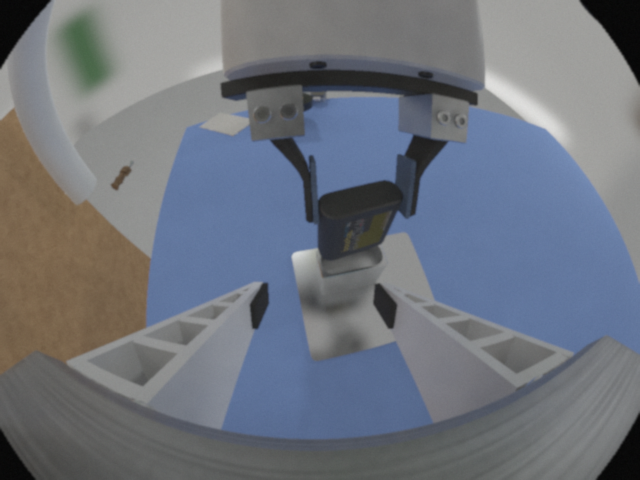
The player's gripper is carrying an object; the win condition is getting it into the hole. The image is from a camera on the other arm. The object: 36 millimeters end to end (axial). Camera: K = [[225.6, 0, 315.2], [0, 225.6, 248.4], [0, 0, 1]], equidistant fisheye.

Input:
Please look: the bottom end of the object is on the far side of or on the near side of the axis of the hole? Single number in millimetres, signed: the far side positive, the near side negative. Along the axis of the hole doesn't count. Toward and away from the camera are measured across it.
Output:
-2.1

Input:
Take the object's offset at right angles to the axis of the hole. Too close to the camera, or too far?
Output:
Too close.

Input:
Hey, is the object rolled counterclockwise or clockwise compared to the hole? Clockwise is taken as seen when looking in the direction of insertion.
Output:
counterclockwise

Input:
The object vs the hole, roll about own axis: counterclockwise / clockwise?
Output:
counterclockwise

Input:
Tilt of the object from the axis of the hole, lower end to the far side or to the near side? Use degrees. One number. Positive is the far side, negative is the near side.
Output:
-1

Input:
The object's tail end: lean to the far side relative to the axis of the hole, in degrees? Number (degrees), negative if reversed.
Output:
1

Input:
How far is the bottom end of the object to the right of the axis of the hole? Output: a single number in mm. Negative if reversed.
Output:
-2.6

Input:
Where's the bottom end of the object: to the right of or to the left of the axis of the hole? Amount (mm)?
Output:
left, 2.6 mm

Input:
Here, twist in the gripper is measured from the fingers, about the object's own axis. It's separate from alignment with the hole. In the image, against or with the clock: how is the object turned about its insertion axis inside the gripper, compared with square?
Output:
against the clock

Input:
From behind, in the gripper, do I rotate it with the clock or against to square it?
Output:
with
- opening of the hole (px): (352, 257)
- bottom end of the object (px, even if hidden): (351, 242)
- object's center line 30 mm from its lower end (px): (361, 205)
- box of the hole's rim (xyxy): [321, 242, 382, 273]
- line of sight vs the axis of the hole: 27 degrees
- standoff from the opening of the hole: 21.0 mm
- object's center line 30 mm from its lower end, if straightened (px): (360, 206)
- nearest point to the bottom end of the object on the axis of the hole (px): (357, 240)
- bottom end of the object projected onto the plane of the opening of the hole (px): (347, 259)
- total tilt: 1 degree
